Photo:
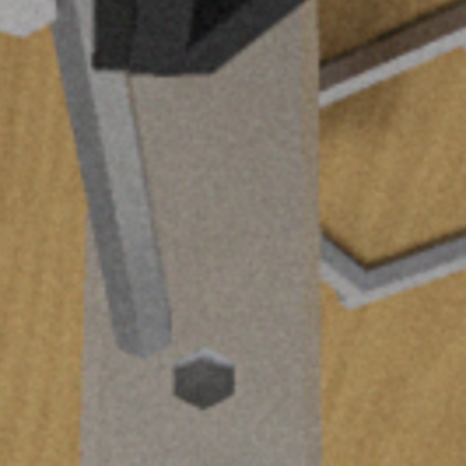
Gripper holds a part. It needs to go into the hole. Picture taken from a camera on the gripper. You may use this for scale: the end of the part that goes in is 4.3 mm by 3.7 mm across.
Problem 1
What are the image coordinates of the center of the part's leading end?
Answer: [145, 335]

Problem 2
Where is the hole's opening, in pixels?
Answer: [203, 379]

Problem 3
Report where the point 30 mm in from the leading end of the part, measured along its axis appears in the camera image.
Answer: [85, 22]

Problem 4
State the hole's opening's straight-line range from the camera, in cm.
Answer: 17.7 cm

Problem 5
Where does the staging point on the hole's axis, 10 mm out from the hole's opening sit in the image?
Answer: [203, 304]

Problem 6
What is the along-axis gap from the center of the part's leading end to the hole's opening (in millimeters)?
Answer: 6.7 mm

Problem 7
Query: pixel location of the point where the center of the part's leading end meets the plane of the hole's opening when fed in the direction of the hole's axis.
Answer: [147, 384]

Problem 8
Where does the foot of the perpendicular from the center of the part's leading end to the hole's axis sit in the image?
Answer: [203, 330]

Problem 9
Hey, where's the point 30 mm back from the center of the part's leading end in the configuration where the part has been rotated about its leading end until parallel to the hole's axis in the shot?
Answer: [131, 65]

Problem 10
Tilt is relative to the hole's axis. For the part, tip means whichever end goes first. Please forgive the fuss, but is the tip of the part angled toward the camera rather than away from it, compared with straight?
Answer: Yes

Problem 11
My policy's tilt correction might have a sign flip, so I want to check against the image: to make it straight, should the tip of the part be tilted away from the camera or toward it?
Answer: The tip should be tilted away from the camera.

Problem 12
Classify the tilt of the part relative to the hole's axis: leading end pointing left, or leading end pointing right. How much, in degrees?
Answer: Right, 5°

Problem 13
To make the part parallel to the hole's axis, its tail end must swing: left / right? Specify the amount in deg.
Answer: Right, 5°

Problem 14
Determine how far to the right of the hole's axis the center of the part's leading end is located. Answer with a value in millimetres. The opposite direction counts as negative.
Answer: -3.9

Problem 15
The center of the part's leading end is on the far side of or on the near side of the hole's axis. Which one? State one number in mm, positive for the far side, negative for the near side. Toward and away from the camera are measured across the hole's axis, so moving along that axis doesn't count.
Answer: -0.1
